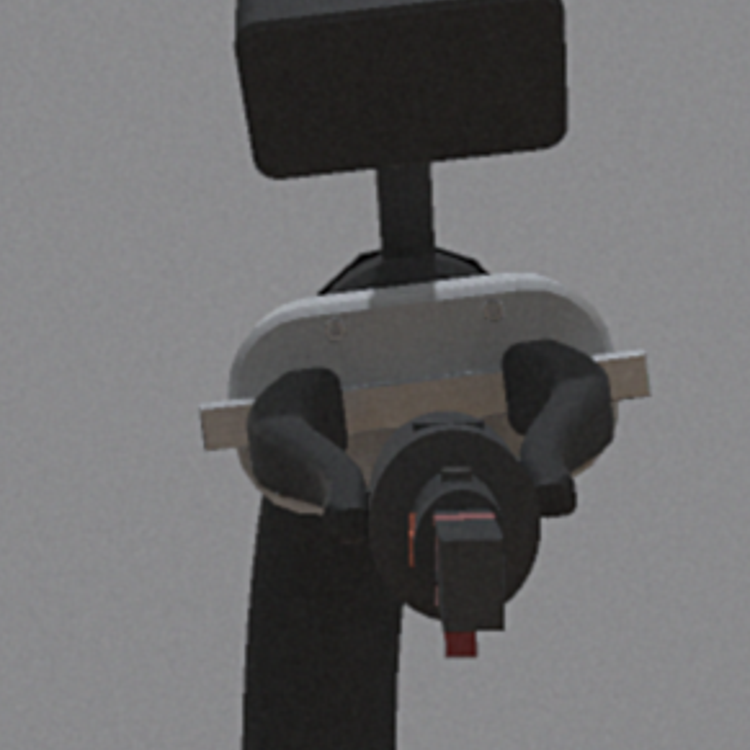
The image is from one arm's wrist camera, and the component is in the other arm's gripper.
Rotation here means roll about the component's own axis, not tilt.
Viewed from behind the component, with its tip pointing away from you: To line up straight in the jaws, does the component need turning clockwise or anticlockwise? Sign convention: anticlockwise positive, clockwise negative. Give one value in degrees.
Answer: -6
